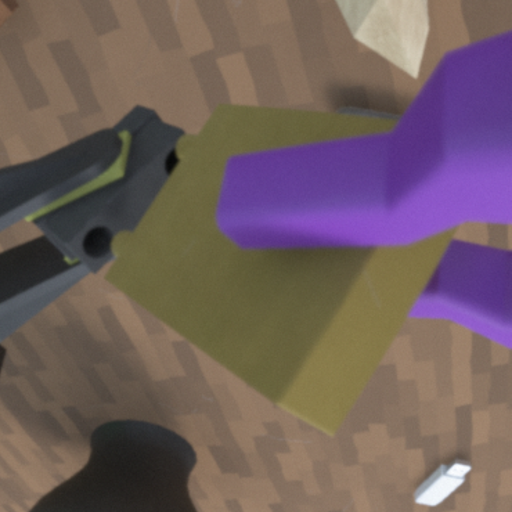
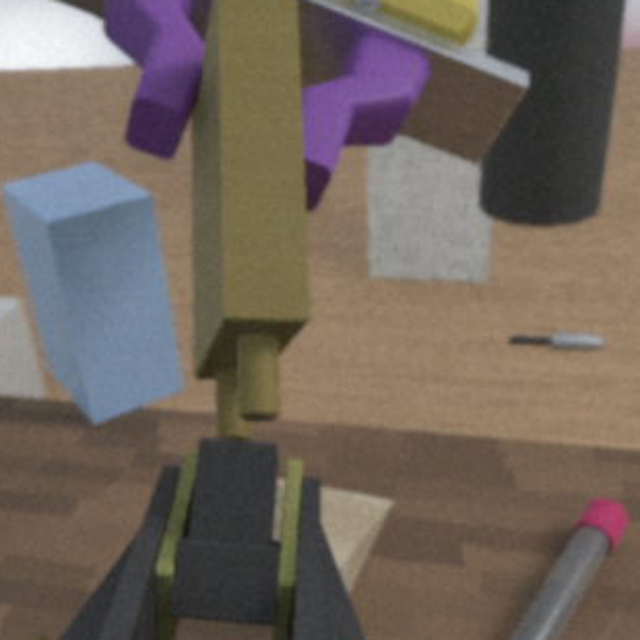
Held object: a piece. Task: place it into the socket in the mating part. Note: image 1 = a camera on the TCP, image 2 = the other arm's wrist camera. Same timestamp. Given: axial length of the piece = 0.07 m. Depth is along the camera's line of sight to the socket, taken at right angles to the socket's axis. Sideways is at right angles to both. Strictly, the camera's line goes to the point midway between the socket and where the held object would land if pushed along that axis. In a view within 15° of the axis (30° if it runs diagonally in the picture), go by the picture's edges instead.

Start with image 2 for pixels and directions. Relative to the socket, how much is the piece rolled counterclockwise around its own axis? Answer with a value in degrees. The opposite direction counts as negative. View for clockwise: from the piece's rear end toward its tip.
12
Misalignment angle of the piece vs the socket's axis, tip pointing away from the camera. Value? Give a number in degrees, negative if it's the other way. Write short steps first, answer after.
Tip at (245, 431)
50 mm back along its center line: (239, 152)
If it were straight, that would be at (271, 147)
The difference has a component of 5.8 px away from the camera
At about 2.51 px/mm, that's 5.8 / 2.51 = 2.3 mm
Its rear end leans asin(2.3 / 50) = 3° that way, so its tip points towards the camera
So: -3
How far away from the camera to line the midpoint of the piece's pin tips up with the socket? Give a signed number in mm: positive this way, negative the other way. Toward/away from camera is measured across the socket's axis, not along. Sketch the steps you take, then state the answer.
Image 2: tip at (245, 431), socket at (244, 450)
Image 1: tip at (155, 195), socket at (139, 202)
Let g be the gap along the axis, d the offset away from image 2's camera, and s the offset to the right in image 2
s ≈ -0.1 mm
In image 2 it looks 3.2 mm out along the axis: 1.0 g - 0.08 d = 3.2
In image 1 it looks -3.1 mm across the axis (down is positive): -0.97 d + 0.23 s = -3.1
Solving: g = 3.5 mm, d = 3.2 mm
So: -3.2
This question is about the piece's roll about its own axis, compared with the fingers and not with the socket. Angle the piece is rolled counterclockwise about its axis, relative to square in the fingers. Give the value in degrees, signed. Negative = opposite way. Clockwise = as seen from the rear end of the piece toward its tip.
-1
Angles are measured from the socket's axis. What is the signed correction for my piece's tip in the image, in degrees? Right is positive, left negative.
-6°
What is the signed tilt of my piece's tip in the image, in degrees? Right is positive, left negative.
6°
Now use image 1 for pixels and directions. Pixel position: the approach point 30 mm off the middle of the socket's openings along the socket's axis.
(212, 247)
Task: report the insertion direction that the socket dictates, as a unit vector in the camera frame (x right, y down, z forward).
[-0.49, -0.36, 0.79]
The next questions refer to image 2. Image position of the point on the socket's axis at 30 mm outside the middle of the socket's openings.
(260, 270)
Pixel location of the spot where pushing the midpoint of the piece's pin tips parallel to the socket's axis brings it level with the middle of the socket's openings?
(243, 452)
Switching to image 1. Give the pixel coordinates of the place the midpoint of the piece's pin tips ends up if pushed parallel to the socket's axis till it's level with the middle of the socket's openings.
(148, 191)
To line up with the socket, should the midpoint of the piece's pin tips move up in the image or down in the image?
Down
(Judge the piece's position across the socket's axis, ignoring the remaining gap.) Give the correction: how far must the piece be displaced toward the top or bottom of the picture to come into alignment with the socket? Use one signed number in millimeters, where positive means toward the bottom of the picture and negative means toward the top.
+3.1 mm
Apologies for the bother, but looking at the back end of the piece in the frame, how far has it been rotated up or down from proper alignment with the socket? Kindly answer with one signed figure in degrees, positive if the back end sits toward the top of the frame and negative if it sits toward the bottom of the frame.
+4°
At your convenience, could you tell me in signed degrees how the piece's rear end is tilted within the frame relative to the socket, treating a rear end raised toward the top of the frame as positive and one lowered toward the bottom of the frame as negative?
+4°
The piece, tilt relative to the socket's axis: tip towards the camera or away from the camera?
Away
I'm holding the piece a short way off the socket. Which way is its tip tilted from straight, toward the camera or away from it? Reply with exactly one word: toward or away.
away
